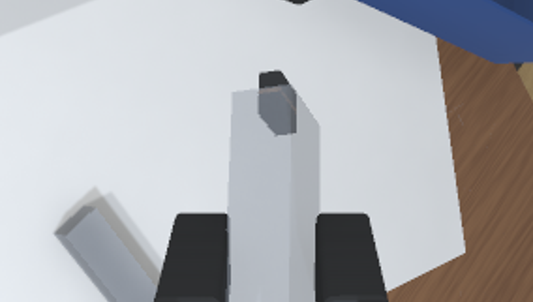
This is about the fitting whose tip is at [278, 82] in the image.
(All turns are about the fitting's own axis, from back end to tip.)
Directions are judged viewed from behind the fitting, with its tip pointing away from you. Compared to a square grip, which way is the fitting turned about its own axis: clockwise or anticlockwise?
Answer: anticlockwise
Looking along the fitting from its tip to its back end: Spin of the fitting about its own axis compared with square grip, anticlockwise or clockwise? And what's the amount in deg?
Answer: 18.8° clockwise
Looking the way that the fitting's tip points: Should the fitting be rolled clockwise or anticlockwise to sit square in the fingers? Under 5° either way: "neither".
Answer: clockwise
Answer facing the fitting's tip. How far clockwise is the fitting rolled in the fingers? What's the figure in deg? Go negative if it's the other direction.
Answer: 18.8
